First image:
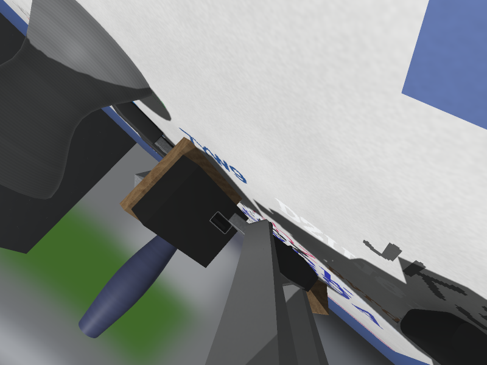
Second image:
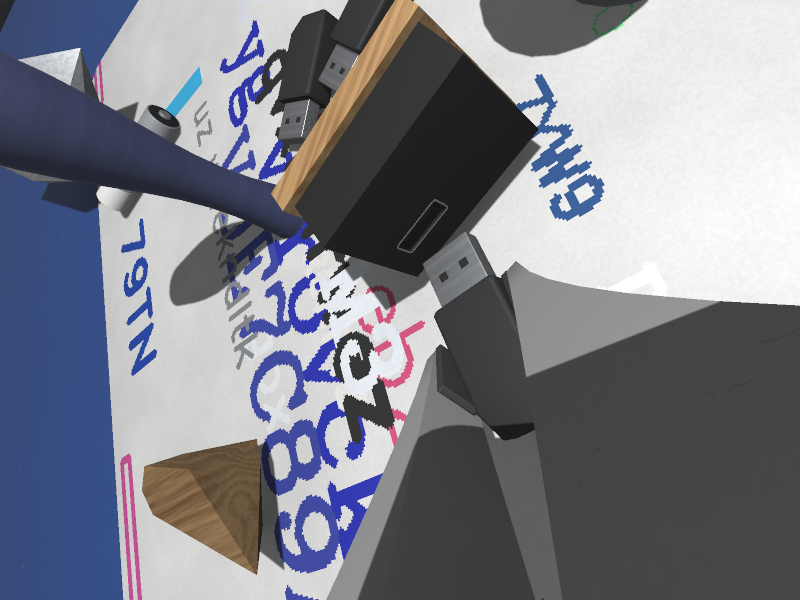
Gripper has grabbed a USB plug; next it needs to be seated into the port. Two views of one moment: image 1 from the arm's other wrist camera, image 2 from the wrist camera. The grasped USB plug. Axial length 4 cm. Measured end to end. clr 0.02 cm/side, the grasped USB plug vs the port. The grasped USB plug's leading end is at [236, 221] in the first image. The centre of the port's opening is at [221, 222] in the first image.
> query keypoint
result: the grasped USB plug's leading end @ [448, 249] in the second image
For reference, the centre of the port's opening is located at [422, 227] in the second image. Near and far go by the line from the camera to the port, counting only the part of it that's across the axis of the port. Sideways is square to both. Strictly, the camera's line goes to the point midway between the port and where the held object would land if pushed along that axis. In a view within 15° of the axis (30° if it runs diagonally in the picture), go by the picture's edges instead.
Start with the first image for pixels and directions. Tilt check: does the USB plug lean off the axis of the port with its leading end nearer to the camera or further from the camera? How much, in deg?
nearer, 15°

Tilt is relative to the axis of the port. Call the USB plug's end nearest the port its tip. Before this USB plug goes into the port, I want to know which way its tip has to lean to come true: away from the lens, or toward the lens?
Away from the lens

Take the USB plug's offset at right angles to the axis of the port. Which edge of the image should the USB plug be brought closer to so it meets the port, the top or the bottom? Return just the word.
bottom

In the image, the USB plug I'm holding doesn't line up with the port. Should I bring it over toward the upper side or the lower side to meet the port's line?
lower

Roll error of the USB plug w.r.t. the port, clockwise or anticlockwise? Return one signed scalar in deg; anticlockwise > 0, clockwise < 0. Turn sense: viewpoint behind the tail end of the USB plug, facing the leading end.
0

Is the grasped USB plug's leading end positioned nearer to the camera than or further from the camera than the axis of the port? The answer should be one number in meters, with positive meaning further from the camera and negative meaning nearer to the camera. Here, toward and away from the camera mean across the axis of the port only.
0.000

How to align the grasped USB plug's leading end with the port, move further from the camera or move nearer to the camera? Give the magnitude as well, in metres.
0.000 m
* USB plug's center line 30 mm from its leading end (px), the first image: [290, 265]
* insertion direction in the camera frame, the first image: [-0.59, -0.37, 0.72]
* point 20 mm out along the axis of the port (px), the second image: [479, 290]
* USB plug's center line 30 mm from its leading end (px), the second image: [510, 378]
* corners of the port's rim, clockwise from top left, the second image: [434, 200], [447, 207], [411, 252], [397, 247]
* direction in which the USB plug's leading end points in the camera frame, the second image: [-0.35, -0.84, 0.42]
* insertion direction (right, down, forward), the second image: [-0.51, -0.67, 0.54]
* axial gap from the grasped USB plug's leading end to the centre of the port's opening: 0.006 m
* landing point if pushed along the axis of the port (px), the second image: [433, 233]
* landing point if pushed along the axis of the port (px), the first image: [228, 215]

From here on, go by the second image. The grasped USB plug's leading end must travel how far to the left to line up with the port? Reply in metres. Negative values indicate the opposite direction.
0.001

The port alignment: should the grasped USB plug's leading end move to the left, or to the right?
left

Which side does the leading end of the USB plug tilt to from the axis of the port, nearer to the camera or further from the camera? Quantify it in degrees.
nearer, 5°

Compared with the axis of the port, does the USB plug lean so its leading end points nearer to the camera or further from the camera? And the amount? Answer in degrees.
nearer, 5°
